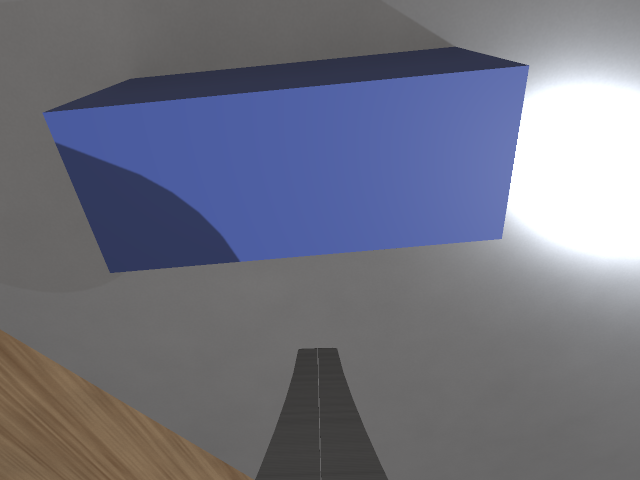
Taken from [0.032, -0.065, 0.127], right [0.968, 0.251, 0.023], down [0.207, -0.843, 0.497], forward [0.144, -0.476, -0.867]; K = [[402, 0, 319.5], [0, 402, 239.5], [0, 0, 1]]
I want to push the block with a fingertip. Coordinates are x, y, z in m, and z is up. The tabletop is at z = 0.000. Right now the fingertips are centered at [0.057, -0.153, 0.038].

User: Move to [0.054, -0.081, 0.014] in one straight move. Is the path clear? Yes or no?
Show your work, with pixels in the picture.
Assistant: Path of the gripper's tip: [317, 354] to [373, 100]
Height above the table: 0.038 m to 0.014 m
After 0.040 m, a finger hits the block at [316, 251].
Answer: No
